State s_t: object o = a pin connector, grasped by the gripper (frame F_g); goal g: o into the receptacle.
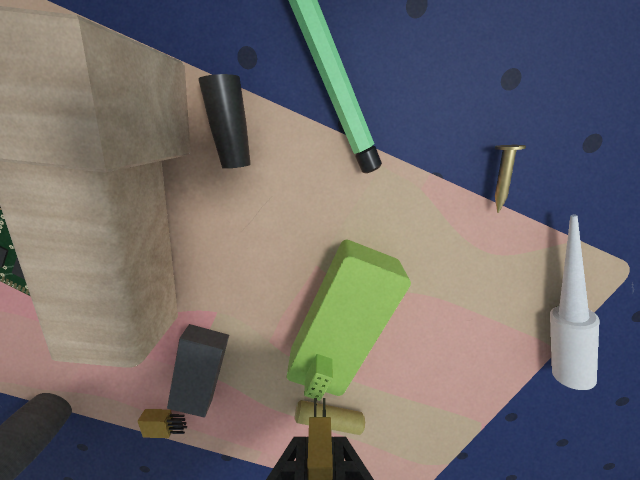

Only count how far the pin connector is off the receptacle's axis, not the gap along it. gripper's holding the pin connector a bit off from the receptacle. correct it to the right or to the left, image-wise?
to the left
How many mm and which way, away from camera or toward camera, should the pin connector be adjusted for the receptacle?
1.2 mm away from the camera.
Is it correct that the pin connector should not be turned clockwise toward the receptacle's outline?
No
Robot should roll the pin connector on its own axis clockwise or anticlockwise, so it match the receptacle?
clockwise
